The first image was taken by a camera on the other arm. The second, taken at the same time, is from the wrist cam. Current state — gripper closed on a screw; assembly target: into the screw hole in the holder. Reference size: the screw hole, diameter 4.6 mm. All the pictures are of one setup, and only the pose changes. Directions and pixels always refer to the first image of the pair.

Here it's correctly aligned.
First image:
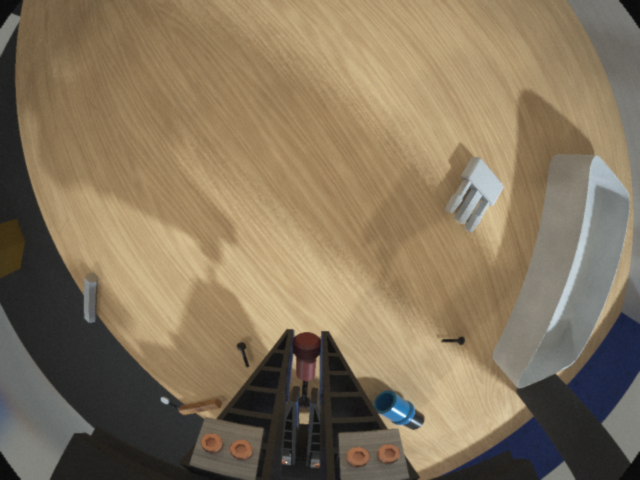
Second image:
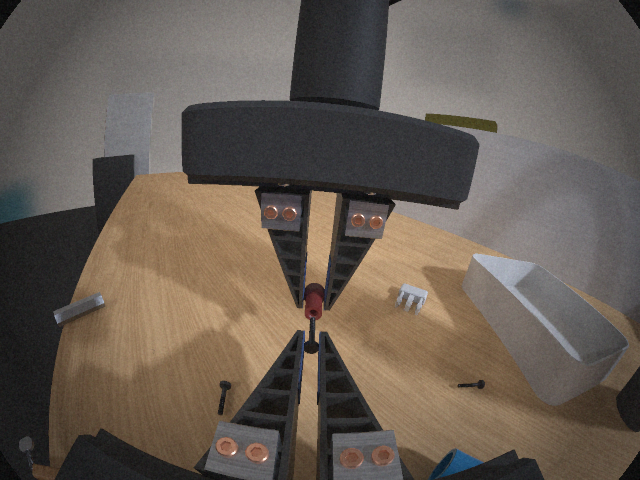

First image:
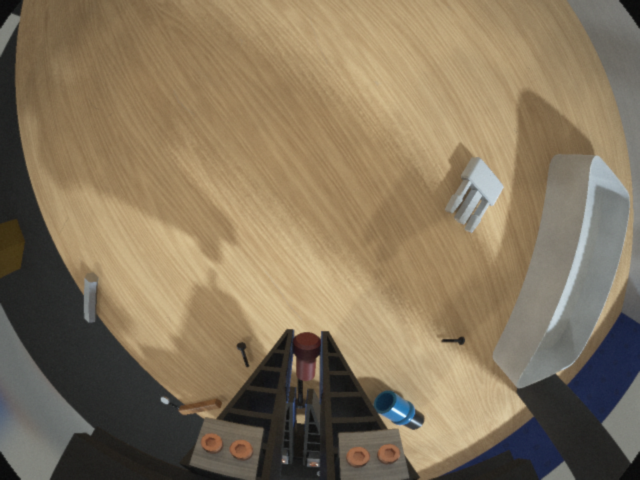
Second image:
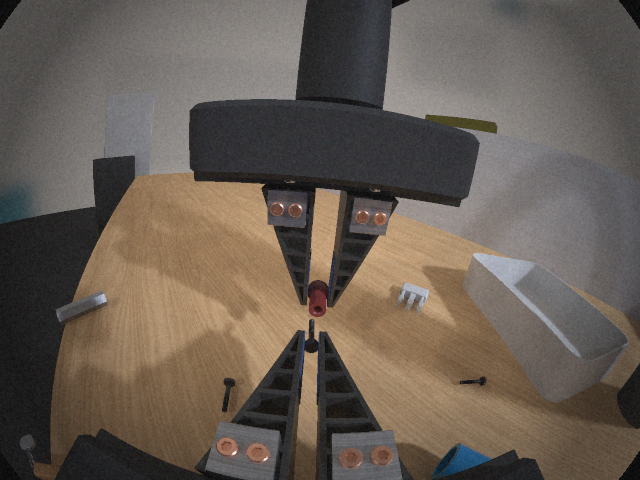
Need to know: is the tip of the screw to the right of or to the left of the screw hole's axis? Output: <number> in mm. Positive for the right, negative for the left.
-3
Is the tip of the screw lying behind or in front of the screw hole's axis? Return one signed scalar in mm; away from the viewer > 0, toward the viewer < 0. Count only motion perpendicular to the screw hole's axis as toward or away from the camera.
+3
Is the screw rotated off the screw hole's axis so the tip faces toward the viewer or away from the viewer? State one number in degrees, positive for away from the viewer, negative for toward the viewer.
+6
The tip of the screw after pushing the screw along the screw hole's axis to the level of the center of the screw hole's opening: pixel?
[300, 369]

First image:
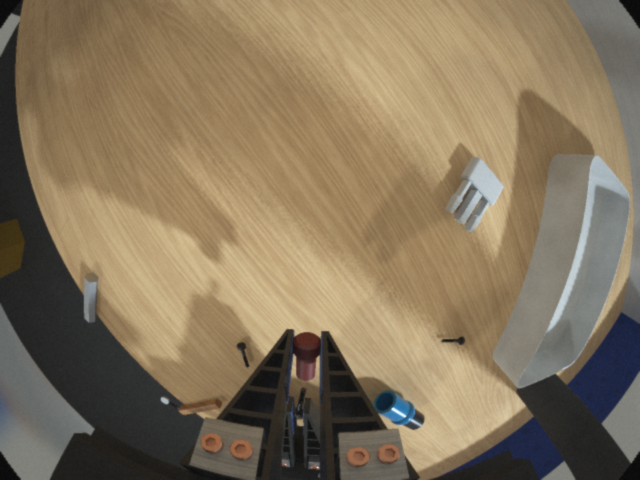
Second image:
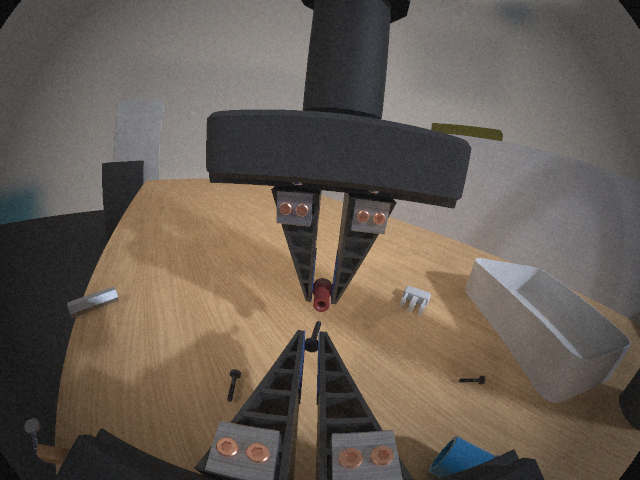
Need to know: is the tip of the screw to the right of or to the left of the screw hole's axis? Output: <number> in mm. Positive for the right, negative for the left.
-1
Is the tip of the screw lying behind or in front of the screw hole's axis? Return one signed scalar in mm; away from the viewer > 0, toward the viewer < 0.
+2
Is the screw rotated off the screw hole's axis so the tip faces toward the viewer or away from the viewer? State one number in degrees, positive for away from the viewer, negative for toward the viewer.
+8
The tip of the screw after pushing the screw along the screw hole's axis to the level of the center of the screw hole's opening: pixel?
[304, 371]

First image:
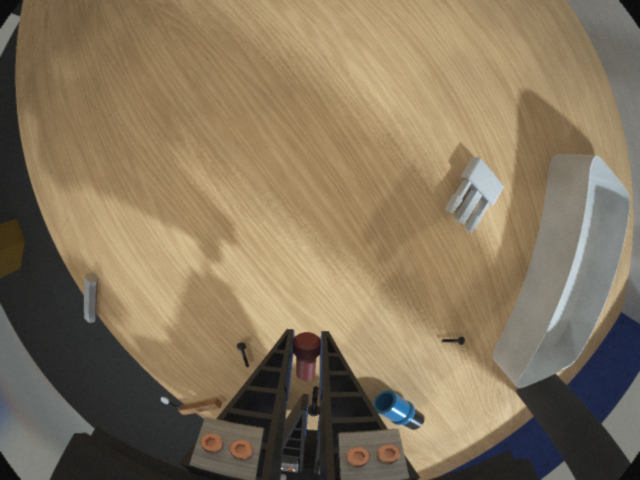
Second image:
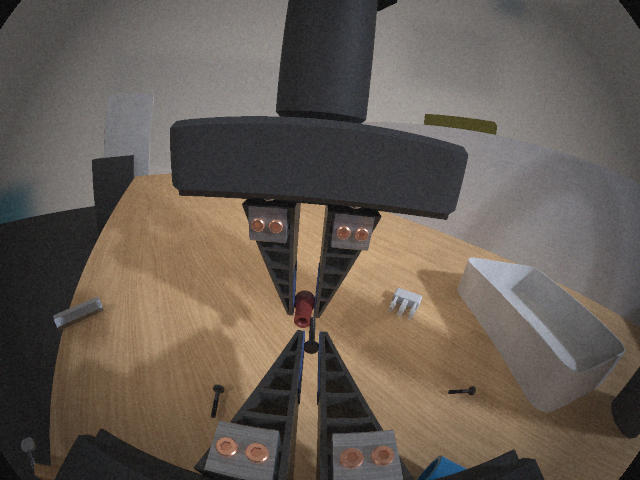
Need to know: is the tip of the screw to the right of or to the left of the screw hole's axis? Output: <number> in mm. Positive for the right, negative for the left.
+6
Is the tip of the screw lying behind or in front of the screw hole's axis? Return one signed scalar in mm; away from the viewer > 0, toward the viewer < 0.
-6
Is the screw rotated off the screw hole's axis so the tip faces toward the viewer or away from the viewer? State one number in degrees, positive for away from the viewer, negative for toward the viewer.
0
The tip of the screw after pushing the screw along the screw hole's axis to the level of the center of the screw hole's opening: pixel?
[316, 383]

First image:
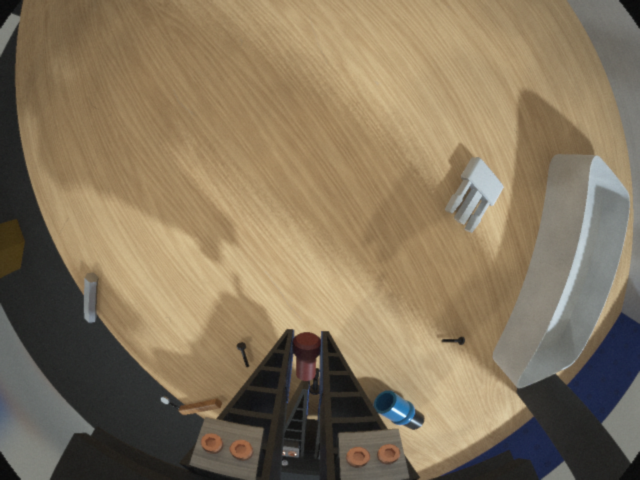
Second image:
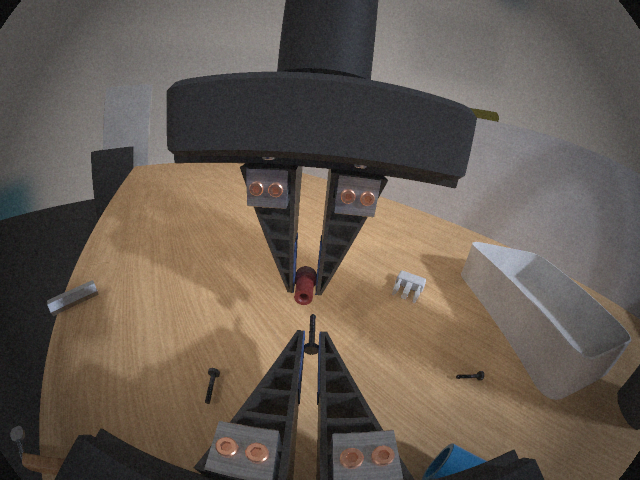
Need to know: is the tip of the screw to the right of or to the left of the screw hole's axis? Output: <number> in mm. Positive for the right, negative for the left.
+6
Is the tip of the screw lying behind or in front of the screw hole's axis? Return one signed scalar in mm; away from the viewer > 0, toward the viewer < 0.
+8
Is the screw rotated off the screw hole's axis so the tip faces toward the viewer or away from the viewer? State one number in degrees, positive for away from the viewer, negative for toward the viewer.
-7
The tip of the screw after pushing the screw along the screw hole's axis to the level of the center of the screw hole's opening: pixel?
[317, 364]

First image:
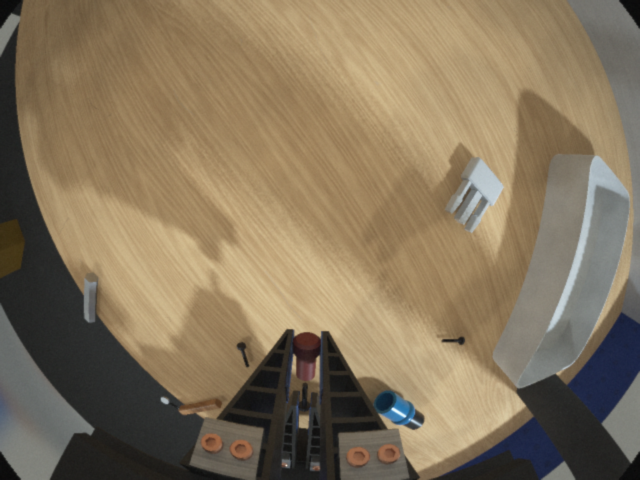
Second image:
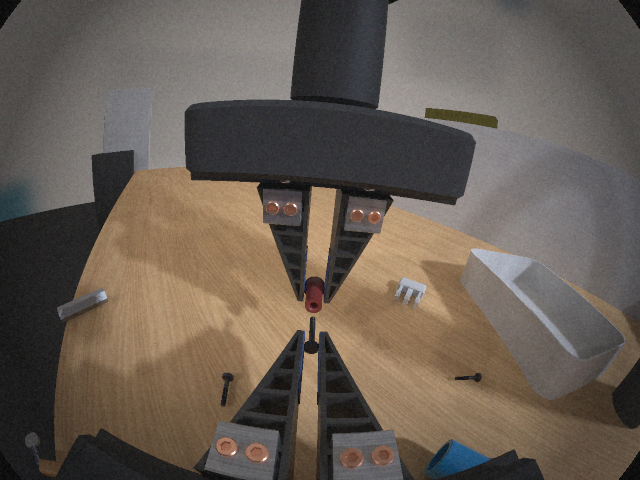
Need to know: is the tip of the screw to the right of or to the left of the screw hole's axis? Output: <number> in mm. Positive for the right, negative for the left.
0
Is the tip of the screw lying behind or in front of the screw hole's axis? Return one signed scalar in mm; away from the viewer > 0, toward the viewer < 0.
+1
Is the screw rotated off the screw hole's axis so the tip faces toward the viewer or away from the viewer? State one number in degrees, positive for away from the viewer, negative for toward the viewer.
0
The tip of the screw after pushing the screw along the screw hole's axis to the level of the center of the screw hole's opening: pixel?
[305, 373]
